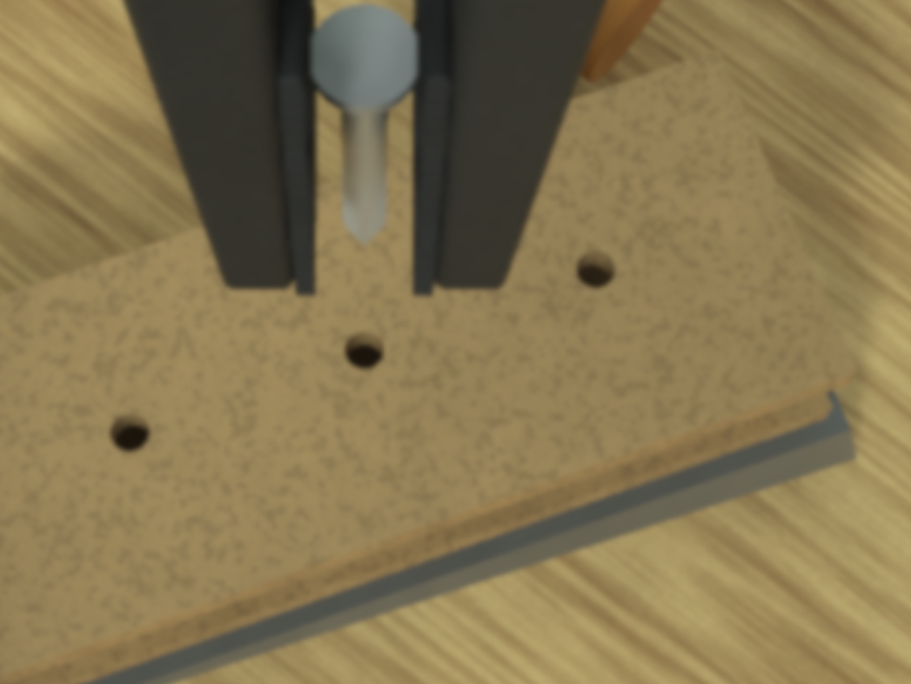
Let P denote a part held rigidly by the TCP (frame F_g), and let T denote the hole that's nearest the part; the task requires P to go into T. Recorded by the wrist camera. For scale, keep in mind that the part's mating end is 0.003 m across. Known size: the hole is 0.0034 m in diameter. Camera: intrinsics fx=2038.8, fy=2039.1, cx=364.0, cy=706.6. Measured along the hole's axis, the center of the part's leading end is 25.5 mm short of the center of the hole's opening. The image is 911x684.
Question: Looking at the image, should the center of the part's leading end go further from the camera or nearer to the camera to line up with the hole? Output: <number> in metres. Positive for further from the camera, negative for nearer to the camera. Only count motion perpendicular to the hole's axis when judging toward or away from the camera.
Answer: 0.001

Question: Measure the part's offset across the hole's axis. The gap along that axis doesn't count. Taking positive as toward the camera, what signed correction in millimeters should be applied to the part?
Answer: -1 mm

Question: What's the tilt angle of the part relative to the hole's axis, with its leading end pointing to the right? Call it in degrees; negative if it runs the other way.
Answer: 0

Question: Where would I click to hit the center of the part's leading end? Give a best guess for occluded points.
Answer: (364,242)

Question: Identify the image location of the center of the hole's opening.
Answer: (364,350)

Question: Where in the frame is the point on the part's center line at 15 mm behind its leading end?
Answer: (364,149)

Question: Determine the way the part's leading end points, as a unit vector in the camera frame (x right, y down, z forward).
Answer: [0.00, 0.18, 0.98]

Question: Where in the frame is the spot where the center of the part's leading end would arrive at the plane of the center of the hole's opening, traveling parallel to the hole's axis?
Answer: (364,363)
